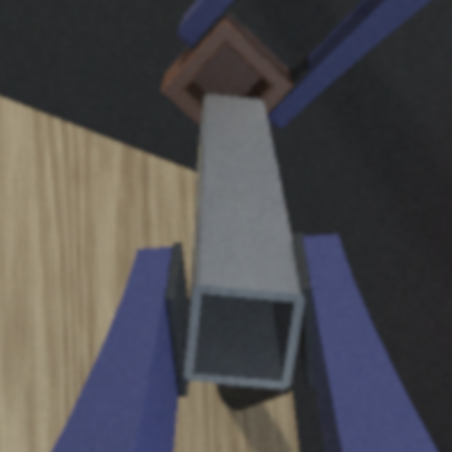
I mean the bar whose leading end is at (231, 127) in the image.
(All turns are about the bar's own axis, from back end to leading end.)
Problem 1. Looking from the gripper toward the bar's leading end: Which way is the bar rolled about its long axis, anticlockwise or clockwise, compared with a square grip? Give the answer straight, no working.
clockwise
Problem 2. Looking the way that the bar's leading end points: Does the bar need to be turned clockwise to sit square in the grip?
no
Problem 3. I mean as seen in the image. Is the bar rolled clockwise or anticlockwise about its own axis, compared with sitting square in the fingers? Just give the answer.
clockwise
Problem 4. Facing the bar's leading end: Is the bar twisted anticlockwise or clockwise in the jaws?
anticlockwise
